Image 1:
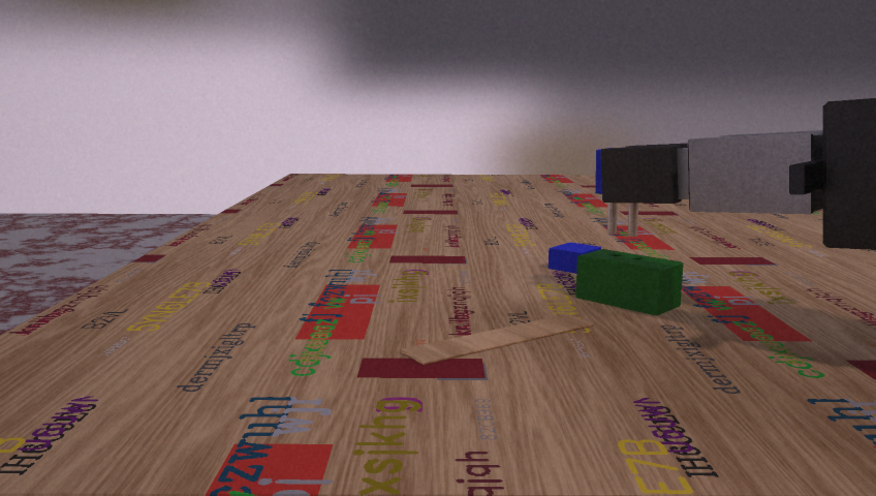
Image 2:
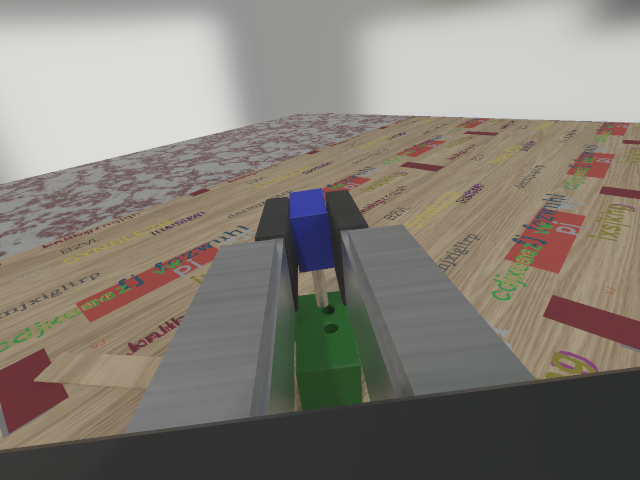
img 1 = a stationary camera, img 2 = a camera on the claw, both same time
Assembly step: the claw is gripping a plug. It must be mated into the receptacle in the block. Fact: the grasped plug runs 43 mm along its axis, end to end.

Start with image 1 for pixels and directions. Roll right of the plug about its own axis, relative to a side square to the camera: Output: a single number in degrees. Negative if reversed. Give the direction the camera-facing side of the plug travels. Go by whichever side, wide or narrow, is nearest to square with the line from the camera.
-30

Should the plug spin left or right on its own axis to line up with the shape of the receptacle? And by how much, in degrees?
0°

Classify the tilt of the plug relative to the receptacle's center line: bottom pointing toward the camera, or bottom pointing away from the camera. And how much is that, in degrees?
Away, 2°

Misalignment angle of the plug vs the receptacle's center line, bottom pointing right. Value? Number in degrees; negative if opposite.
+1

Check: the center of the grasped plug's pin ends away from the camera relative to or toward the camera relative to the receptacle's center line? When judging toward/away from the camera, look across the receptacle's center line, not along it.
Toward

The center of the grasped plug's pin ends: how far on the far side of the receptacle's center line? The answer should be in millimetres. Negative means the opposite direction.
-1.3
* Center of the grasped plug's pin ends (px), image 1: [622, 234]
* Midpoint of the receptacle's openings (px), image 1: [625, 256]
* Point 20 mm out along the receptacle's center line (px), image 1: [628, 218]
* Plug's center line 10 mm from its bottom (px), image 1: [622, 215]
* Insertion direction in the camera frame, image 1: [-0.01, 0.98, 0.20]
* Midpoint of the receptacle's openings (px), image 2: [329, 317]
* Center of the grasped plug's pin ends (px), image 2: [321, 295]
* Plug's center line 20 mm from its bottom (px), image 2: [315, 255]
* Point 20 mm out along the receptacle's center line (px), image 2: [325, 280]
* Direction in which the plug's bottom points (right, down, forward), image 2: [0.13, 0.87, 0.48]
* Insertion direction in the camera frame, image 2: [0.09, 0.87, 0.48]
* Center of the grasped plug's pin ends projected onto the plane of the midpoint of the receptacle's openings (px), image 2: [323, 316]
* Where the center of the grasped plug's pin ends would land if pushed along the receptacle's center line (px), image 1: [620, 256]

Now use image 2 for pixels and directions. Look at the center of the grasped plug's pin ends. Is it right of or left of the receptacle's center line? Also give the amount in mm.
Left, 2.4 mm

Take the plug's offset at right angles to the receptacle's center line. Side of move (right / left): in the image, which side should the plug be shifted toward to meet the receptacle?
Right
